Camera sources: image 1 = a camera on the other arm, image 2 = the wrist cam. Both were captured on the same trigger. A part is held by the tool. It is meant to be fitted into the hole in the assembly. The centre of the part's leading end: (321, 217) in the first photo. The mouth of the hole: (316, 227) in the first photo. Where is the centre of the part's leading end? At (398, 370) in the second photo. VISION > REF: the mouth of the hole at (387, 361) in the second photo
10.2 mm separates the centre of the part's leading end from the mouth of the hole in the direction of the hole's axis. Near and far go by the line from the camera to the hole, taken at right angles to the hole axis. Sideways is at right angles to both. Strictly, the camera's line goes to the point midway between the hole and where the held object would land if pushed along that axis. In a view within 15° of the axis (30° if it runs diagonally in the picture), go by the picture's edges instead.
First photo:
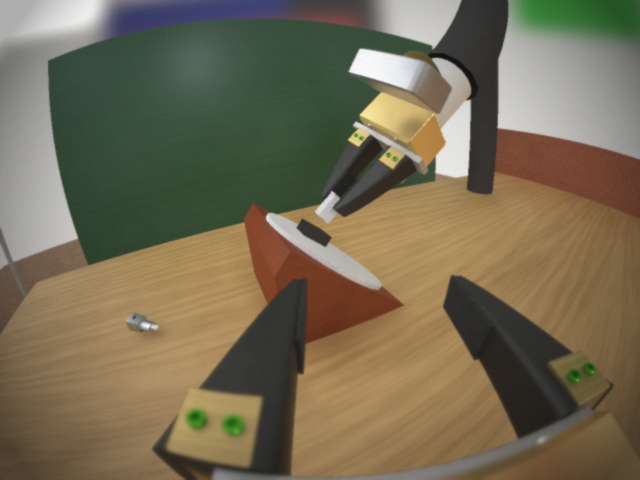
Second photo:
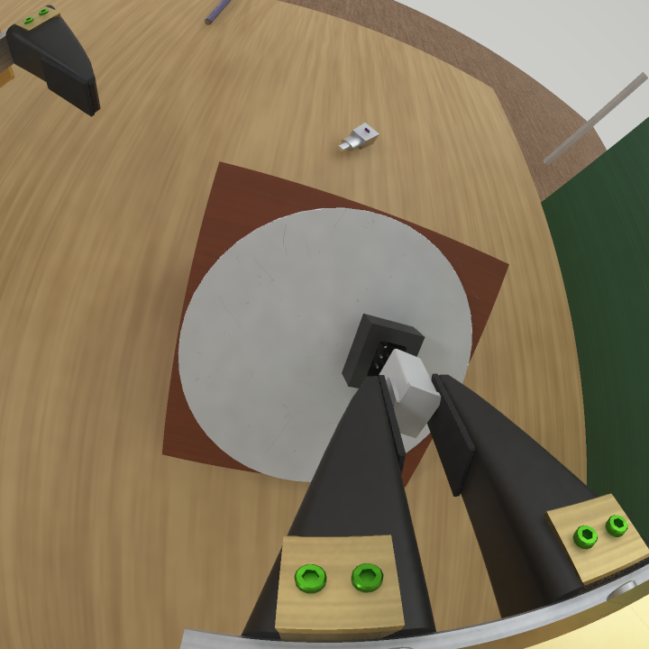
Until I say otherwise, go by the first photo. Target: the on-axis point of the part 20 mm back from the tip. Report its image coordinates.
(335, 201)
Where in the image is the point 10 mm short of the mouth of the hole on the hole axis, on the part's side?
(322, 218)
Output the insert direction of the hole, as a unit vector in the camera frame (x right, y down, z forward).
[-0.53, 0.84, 0.10]
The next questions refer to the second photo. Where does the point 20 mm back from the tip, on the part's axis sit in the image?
(410, 404)
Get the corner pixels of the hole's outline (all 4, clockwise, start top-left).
(380, 340), (407, 347), (393, 381), (366, 376)
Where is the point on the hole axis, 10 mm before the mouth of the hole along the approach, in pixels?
(396, 374)
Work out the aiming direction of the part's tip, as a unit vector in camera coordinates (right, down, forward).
[0.00, -0.39, 0.92]
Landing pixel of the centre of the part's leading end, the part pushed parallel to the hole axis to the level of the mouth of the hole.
(388, 357)
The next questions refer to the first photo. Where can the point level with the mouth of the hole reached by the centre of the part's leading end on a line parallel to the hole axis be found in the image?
(315, 226)
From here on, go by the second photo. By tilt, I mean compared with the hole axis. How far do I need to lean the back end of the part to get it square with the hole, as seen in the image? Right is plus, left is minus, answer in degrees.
10°
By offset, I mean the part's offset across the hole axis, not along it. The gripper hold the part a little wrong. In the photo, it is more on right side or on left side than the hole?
Right side
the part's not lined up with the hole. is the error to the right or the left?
to the right
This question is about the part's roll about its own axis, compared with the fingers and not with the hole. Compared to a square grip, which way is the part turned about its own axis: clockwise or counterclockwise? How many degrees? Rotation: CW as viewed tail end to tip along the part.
Clockwise, 24 deg
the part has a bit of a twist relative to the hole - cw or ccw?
cw
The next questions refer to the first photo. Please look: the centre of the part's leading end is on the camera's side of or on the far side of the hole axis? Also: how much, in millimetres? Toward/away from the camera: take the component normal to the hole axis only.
Camera's side, 1.0 mm
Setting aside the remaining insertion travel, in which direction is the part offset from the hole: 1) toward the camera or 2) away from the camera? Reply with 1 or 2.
1
